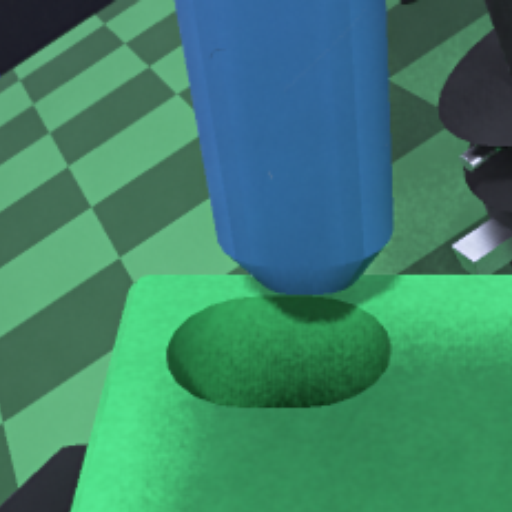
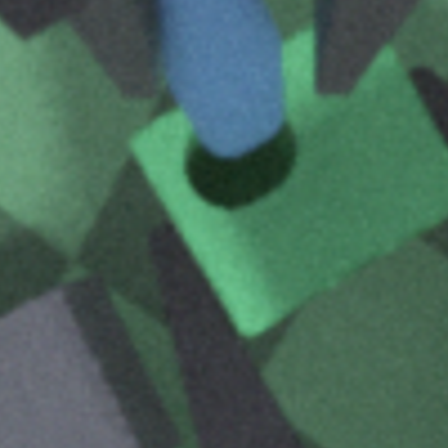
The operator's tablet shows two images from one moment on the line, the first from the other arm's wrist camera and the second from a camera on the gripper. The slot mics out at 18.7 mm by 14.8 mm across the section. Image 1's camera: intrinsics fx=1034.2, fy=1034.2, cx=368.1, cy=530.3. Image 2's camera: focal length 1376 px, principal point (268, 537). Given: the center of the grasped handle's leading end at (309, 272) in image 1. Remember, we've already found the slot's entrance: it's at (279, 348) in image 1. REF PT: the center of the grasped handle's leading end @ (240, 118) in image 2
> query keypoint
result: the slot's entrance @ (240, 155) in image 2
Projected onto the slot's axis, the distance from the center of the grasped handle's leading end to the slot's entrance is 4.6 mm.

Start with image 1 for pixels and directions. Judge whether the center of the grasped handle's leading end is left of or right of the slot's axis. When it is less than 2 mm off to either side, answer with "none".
Right
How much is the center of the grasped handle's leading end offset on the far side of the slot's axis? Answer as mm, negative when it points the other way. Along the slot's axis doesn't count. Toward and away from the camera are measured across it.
4
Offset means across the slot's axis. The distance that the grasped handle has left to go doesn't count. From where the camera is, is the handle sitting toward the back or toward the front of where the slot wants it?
back
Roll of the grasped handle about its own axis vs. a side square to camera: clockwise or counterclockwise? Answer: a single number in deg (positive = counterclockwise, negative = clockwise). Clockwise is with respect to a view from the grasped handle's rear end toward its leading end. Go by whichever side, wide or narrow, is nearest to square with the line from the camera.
-9.0
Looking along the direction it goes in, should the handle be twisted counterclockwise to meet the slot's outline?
Yes.
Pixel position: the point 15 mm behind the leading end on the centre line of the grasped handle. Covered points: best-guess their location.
(290, 93)
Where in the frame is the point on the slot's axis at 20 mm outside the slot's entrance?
(260, 115)
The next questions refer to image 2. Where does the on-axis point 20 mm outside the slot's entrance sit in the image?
(240, 137)
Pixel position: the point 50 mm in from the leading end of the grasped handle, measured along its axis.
(224, 63)
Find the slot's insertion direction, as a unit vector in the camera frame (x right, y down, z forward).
[-0.02, -0.14, 0.99]
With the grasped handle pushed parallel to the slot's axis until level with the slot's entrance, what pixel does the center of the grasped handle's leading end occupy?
(240, 123)
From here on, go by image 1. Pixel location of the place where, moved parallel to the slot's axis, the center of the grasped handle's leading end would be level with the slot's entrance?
(312, 318)
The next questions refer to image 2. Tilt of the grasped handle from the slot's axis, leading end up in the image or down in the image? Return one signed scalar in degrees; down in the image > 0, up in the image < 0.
-1.5
